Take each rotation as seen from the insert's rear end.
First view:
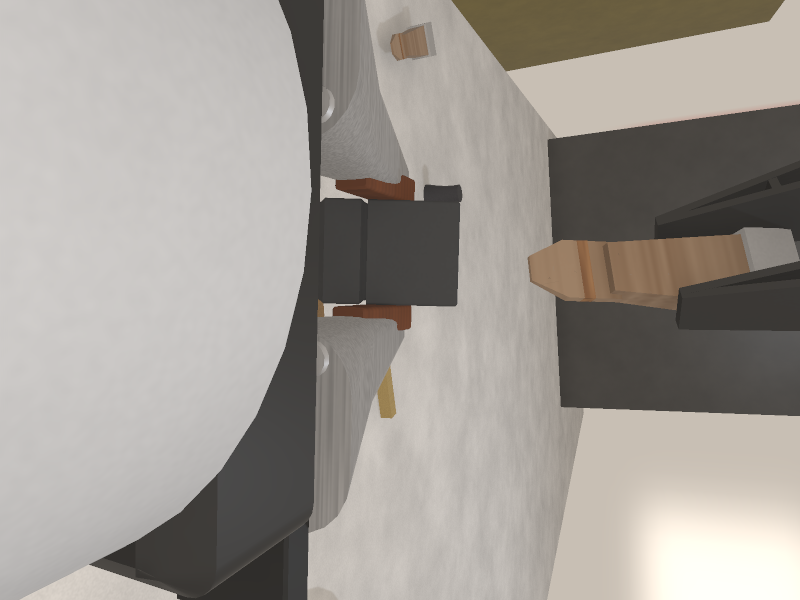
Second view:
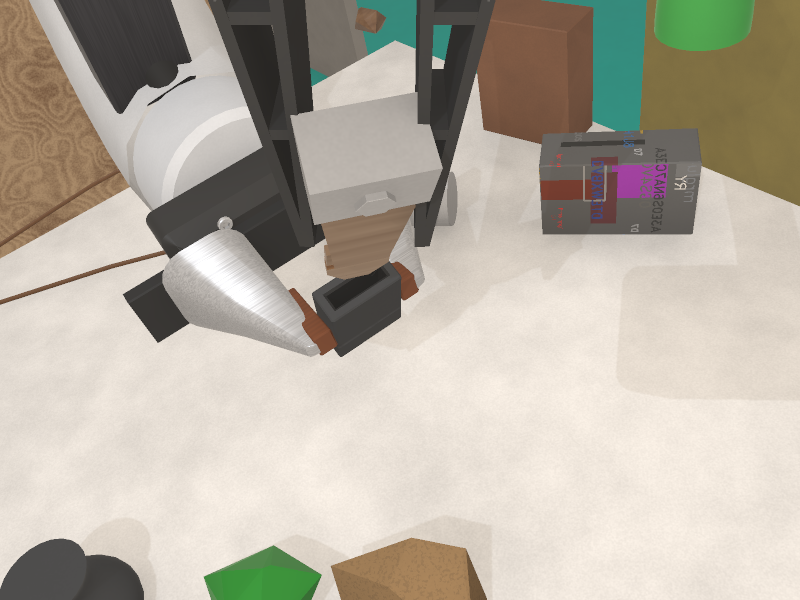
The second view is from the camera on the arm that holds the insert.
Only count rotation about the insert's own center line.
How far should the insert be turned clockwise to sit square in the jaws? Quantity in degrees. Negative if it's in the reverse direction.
14
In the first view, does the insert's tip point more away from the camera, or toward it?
toward
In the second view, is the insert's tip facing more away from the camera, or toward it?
away
